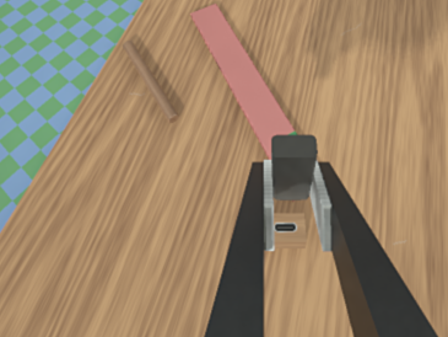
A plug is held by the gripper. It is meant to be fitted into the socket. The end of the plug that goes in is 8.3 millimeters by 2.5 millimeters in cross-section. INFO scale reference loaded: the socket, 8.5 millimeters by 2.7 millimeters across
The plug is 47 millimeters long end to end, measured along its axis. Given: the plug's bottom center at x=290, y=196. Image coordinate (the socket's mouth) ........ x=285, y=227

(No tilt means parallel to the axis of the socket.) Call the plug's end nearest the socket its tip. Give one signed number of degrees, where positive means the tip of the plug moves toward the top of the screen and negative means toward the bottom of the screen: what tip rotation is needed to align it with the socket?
-4
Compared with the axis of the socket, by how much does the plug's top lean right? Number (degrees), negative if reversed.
-1
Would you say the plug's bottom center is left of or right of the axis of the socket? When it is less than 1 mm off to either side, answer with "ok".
ok
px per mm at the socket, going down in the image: 2.8
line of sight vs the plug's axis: 14 deg
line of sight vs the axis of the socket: 15 deg
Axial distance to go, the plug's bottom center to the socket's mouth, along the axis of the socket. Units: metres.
Unclear when looking along the axis: probably 0.028 to 0.049 m. A look from the side would settle it.
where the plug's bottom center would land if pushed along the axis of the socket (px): x=286, y=231
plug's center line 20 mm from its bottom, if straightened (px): x=292, y=173
